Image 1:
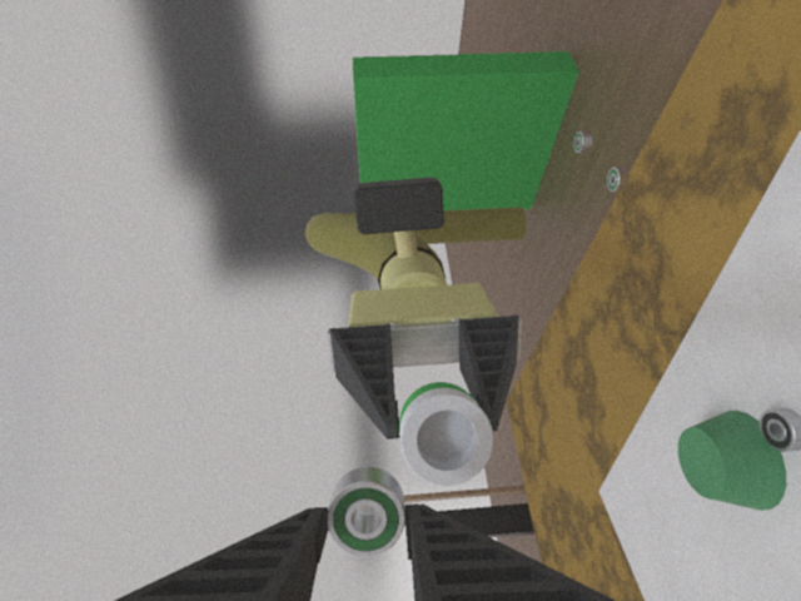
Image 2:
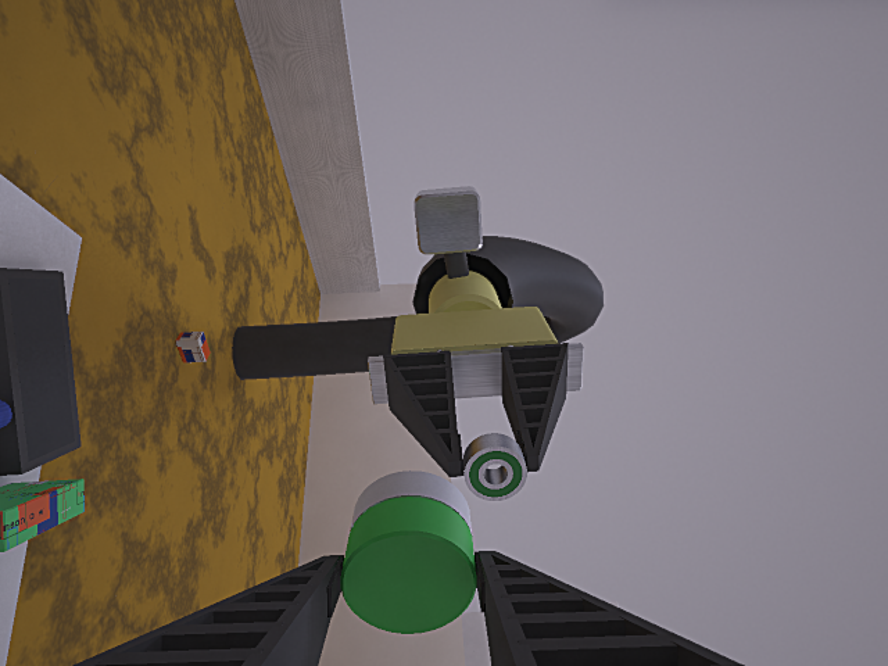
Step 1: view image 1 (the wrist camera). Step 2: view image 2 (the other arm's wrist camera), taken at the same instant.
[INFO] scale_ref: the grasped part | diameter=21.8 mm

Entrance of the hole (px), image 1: [447, 440]
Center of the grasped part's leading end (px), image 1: [367, 502]
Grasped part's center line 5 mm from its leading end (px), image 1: [366, 511]
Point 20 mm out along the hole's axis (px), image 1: [454, 460]
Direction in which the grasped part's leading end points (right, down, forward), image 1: [-0.02, -0.08, 1.00]
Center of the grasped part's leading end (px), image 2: [495, 474]
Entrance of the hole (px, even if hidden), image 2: [411, 518]
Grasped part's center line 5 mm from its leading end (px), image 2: [494, 466]
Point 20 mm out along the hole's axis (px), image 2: [413, 475]
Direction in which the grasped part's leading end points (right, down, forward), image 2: [0.02, 0.31, -0.95]
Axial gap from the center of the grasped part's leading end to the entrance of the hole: 28.8 mm
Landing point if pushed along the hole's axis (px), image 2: [507, 535]
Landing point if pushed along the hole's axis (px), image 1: [371, 465]
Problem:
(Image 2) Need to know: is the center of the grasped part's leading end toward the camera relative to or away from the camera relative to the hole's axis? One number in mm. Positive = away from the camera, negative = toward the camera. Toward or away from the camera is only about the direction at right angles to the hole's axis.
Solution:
8.7
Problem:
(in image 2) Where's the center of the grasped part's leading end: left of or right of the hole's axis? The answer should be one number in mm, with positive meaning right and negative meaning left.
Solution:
27.3
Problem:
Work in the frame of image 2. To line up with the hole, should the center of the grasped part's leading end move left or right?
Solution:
Left
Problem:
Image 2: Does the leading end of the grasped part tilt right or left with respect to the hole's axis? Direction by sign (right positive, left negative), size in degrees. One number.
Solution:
0
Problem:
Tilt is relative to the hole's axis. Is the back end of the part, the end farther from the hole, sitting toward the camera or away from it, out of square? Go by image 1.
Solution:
Away from it
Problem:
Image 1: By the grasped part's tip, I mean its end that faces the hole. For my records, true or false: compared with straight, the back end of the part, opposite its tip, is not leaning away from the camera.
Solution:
False
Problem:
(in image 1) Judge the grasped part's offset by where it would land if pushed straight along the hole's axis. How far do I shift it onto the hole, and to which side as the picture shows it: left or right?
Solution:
28.1 mm to the right
